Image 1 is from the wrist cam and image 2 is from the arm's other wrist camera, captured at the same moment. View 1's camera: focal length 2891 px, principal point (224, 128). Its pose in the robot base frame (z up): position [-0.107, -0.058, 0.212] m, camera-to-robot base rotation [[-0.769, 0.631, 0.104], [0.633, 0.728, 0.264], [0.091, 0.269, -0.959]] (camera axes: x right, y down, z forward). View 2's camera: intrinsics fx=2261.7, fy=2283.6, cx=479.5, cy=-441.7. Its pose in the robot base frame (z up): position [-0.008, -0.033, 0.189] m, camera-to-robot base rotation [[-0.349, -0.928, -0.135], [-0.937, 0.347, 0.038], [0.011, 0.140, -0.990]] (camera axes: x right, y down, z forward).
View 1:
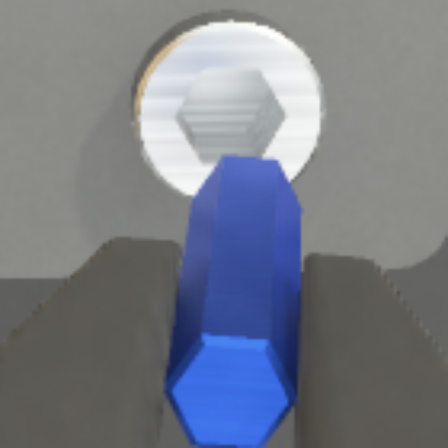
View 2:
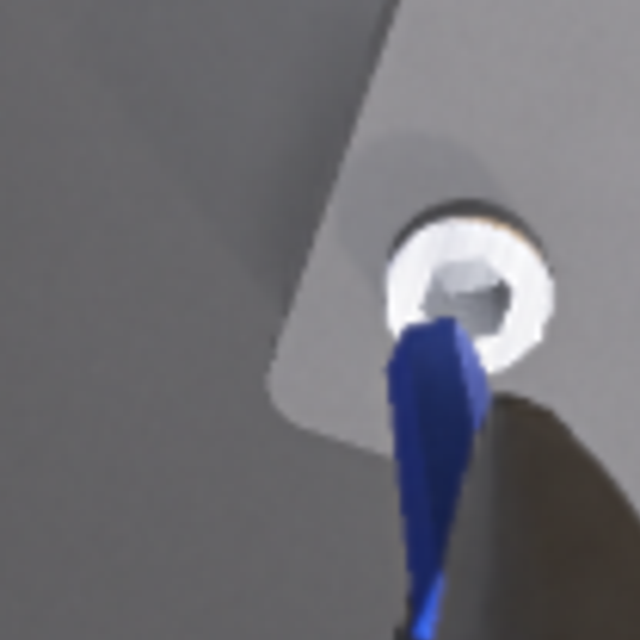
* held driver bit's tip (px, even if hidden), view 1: (247, 201)
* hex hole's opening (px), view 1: (230, 116)
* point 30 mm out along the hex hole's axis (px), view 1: (277, 249)
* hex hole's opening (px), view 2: (467, 300)
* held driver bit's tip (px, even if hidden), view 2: (433, 358)
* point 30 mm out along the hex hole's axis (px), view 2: (469, 508)
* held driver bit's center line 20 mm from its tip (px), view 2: (452, 476)
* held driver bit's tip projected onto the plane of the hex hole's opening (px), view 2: (434, 290)
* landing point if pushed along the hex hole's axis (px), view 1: (231, 154)
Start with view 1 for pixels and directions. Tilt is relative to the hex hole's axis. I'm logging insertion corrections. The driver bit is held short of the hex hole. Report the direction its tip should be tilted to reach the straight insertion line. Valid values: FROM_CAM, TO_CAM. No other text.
TO_CAM
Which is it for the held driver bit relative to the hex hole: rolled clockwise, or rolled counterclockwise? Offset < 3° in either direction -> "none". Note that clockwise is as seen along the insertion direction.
clockwise
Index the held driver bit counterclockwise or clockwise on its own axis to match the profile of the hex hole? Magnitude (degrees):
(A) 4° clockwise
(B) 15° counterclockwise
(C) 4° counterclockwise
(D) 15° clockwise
C
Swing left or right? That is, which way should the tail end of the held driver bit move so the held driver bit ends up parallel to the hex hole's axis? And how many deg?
right, 6°
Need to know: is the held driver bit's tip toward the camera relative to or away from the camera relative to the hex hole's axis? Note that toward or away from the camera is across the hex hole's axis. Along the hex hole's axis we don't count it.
away
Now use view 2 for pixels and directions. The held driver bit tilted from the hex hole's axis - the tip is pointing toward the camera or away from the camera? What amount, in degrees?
away, 6°
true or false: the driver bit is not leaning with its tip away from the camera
false
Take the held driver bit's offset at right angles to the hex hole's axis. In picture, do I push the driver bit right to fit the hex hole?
Yes
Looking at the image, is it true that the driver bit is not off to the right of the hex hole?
Yes
